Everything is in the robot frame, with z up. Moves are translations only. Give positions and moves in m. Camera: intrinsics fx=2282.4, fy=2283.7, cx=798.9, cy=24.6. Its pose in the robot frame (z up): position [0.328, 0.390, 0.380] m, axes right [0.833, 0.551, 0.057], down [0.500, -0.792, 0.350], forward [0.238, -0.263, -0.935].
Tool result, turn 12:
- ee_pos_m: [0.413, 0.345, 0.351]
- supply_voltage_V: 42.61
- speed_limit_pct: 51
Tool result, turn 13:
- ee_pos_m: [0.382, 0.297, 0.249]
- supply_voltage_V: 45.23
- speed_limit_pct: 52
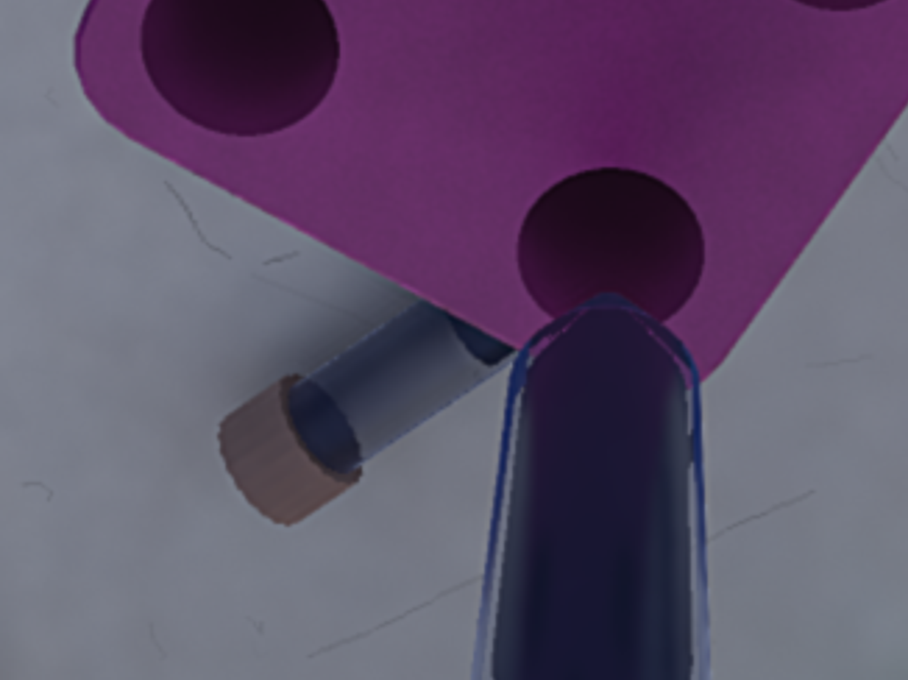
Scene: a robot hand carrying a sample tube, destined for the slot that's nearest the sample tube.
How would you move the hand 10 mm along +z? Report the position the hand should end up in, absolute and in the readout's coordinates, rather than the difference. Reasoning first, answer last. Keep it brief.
Now at [0.382, 0.297, 0.249]
Move by [0.000, 0.000, 0.010]
x: 0.382 + 0.000 = 0.382
y: 0.297 + 0.000 = 0.297
z: 0.249 + 0.010 = 0.259
Answer: [0.382, 0.297, 0.259]

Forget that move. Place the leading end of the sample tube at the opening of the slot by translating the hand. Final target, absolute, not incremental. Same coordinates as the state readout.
[0.382, 0.297, 0.236]

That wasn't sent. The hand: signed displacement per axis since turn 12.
[-0.031, -0.048, -0.102]

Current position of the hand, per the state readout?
[0.382, 0.297, 0.249]
